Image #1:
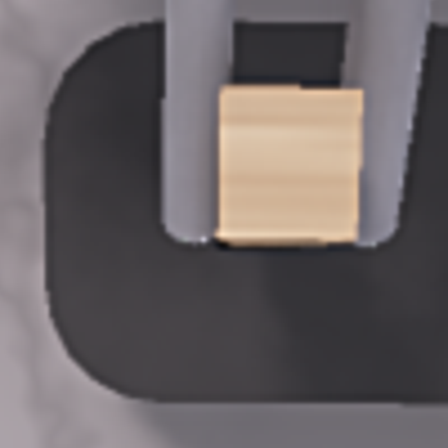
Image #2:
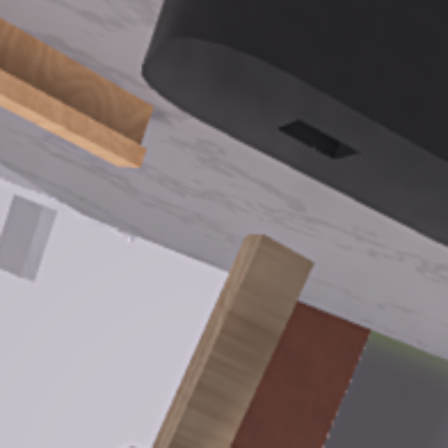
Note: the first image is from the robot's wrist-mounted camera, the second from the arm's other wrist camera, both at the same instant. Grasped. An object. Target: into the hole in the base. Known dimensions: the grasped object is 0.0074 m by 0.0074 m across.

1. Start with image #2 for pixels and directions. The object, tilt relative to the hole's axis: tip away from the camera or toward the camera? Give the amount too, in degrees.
away, 1°
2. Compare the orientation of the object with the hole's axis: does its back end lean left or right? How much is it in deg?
left, 3°
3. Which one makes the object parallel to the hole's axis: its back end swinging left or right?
right
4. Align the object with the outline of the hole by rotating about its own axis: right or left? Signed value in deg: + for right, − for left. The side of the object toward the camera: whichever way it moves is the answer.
0
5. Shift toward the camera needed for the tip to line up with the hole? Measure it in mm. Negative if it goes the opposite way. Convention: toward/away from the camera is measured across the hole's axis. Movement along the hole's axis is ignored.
0.2
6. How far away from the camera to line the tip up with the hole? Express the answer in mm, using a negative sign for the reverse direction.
-0.2
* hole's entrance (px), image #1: [260, 204]
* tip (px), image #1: [275, 202]
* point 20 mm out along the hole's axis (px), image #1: [276, 199]
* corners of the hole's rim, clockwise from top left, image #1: [219, 158], [304, 159], [301, 249], [217, 249]
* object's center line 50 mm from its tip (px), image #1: [284, 177]
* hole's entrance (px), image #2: [317, 140]
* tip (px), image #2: [279, 248]
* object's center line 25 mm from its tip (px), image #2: [196, 432]
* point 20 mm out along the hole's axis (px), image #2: [256, 300]
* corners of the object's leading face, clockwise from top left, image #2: [245, 235], [263, 233], [314, 262], [294, 261]
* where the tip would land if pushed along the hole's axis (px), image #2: [320, 142]
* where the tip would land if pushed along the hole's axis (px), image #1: [265, 205]
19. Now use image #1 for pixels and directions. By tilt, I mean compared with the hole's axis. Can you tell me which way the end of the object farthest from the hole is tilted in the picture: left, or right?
Left
